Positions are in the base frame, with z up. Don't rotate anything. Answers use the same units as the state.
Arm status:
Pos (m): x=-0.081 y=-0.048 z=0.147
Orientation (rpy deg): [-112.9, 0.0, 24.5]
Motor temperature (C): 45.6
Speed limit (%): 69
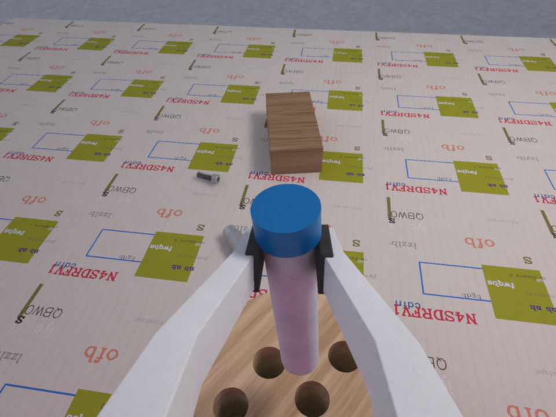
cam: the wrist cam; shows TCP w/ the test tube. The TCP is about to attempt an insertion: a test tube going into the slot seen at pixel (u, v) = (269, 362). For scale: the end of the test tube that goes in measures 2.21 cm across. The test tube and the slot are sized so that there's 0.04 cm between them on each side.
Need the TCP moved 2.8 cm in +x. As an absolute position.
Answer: x=-0.053 y=-0.048 z=0.147

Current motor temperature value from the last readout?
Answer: 45.6 C
